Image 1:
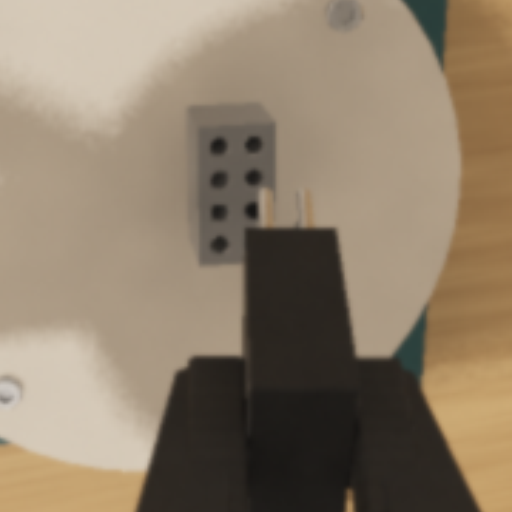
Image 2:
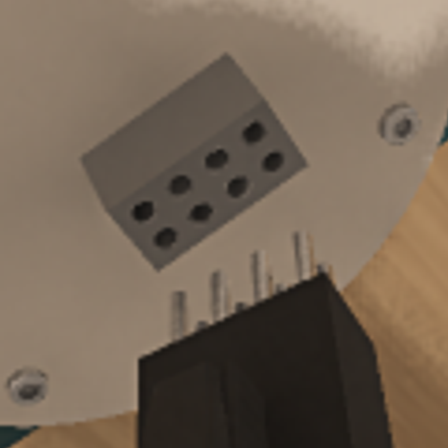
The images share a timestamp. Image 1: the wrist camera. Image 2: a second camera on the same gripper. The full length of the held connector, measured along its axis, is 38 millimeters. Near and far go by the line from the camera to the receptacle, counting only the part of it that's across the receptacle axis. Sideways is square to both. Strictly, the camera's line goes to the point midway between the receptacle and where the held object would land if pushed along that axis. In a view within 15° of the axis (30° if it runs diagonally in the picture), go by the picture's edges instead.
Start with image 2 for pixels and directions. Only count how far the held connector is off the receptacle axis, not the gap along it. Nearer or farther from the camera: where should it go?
nearer

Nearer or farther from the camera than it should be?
farther

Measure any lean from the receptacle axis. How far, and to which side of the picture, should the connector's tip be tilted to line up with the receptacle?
16° to the left

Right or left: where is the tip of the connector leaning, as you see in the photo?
right

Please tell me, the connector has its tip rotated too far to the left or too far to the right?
Too far to the right.
